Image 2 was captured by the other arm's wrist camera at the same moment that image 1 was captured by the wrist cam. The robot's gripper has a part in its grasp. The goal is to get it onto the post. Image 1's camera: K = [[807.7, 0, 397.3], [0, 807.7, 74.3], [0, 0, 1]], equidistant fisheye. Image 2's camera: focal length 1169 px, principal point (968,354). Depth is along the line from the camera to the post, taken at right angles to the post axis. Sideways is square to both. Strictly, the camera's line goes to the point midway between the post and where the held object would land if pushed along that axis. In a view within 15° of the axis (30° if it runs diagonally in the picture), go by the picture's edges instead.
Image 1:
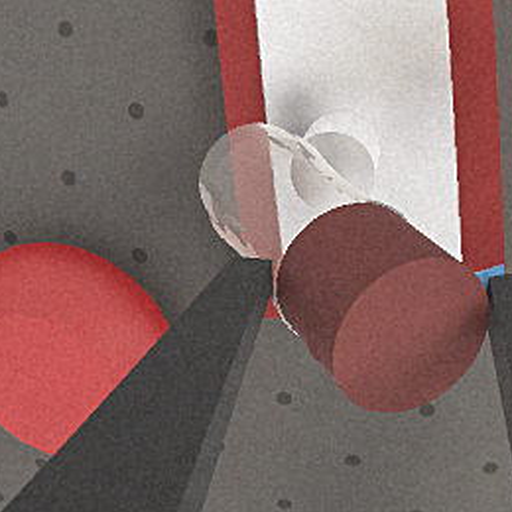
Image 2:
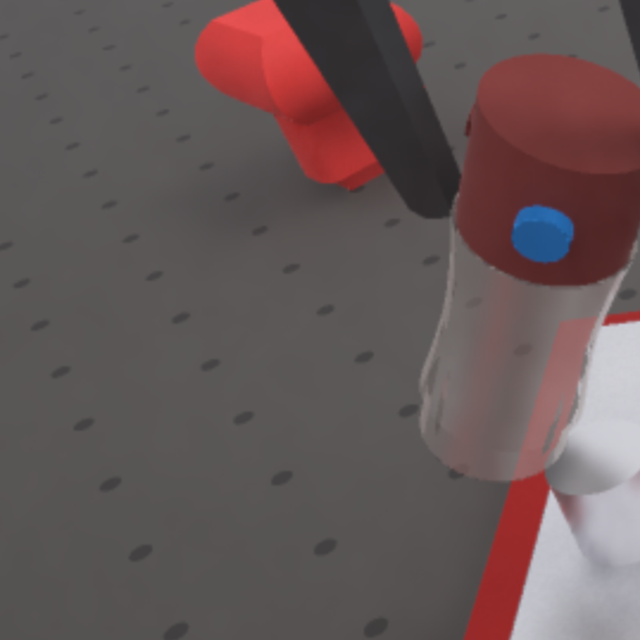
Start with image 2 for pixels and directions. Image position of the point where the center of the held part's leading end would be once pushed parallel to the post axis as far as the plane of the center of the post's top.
(511,458)
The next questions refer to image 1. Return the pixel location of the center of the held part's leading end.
(253,177)
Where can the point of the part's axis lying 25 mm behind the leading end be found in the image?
(301,227)
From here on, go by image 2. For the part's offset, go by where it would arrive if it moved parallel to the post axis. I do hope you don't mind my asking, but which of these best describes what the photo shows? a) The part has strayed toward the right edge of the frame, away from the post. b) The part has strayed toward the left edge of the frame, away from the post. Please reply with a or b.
b
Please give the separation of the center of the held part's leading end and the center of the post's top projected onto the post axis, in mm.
7.3
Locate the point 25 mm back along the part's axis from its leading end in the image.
(523,319)
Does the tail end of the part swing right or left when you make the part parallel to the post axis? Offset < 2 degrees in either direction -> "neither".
Left
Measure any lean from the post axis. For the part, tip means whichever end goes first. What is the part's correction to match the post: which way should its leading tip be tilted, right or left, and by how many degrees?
Right, 24 degrees
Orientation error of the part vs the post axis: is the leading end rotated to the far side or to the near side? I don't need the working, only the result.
Far side
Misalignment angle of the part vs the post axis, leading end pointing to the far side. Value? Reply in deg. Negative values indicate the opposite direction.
20
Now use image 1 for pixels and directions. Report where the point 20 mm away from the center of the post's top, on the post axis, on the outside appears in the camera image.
(320,206)
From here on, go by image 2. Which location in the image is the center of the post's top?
(598,456)
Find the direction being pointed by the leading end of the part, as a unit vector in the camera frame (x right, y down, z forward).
[-0.41, 0.66, 0.63]
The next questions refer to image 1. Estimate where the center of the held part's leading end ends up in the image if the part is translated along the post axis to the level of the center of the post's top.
(260,166)
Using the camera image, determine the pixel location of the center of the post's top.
(332,173)
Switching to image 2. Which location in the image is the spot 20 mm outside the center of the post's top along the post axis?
(557,361)
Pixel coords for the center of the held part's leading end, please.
(495,426)
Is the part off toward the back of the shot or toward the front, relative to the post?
Toward the back
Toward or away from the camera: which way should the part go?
Toward the camera
